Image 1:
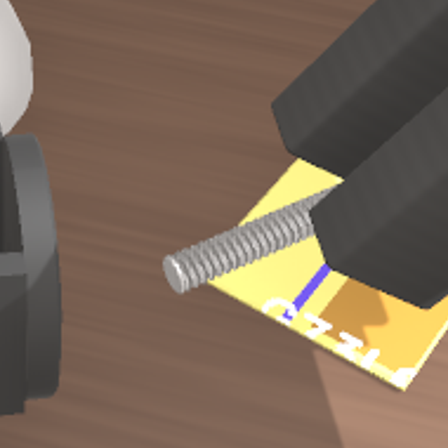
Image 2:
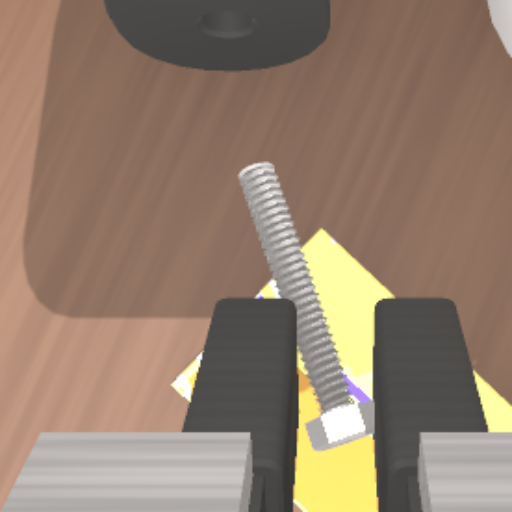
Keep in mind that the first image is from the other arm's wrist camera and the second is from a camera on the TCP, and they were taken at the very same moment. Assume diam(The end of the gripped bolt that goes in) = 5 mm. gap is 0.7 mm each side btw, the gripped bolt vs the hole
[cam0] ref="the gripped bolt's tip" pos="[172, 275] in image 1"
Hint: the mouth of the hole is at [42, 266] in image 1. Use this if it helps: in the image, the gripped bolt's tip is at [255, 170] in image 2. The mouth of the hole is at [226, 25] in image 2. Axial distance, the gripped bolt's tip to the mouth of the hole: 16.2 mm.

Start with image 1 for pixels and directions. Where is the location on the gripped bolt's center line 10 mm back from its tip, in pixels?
[243, 245]

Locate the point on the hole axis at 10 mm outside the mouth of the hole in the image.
[129, 258]

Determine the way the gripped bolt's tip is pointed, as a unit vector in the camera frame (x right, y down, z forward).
[-0.90, 0.37, -0.23]

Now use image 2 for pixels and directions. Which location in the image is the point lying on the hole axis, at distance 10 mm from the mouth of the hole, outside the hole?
[228, 105]

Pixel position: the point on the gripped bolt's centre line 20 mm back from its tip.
[305, 314]

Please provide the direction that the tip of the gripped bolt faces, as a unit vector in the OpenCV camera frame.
[-0.33, -0.93, 0.15]

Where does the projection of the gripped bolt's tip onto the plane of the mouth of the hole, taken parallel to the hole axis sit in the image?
[252, 47]

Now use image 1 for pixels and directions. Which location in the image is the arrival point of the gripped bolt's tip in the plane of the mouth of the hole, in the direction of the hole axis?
[38, 288]

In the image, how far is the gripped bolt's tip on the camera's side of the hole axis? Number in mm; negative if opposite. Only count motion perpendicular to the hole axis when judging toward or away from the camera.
-6.8

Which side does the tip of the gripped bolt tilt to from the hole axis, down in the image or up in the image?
Down

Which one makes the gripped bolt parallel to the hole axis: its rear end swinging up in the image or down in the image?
Down

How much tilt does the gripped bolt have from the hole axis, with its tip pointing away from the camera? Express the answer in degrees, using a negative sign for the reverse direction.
-7

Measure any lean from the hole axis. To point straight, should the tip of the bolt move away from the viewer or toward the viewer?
away

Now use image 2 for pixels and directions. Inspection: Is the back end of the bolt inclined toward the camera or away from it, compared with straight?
The back end is inclined 7° toward the camera.

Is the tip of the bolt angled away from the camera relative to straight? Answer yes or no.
yes

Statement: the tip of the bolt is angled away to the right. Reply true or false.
false

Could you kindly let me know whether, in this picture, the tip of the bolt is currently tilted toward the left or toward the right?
The tip is tilted toward the left.

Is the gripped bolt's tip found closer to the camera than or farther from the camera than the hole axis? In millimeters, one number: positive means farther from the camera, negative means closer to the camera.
6.5

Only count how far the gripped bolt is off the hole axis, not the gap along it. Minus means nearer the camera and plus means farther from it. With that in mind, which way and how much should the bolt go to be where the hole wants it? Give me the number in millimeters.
-6.5 mm
